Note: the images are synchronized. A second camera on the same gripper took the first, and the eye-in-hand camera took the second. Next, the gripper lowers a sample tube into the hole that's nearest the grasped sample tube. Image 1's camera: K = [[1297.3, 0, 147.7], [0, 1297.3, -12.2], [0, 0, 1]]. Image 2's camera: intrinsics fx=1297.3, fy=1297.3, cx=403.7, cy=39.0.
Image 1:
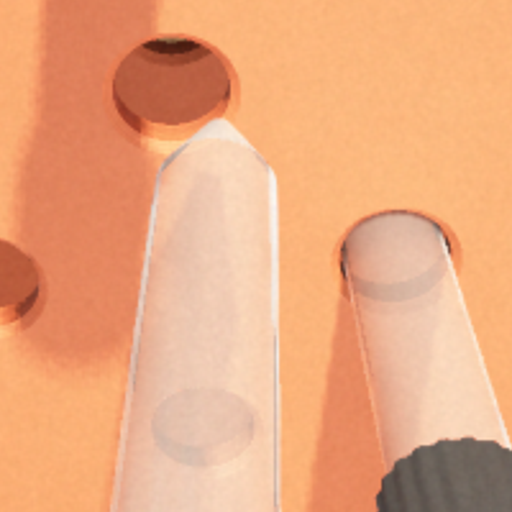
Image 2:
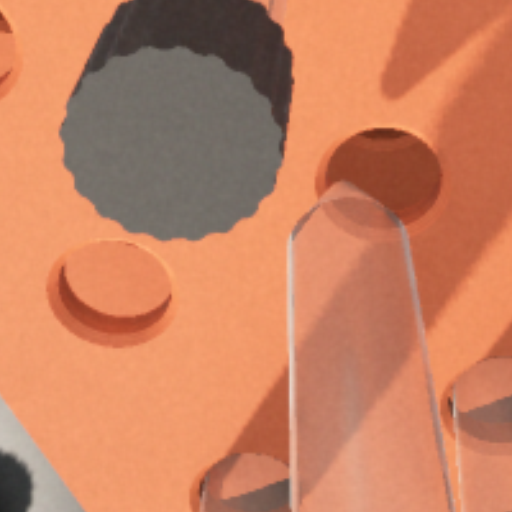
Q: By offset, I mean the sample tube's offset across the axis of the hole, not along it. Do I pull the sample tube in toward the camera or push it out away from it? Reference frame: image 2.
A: Push it out away from the camera, 3 mm.

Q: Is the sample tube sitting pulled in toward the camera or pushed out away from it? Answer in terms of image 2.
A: Pulled in toward the camera, 3 mm.

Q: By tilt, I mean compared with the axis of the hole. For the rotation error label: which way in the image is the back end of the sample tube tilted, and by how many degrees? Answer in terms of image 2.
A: Right, 4°

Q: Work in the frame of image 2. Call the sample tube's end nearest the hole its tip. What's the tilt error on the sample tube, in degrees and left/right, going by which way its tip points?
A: 4° left

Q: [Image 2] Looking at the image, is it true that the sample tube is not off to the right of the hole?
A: Yes

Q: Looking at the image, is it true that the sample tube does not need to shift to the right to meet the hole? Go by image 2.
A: No

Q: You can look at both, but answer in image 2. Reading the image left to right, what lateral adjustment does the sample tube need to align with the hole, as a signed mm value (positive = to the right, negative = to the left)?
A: +5 mm
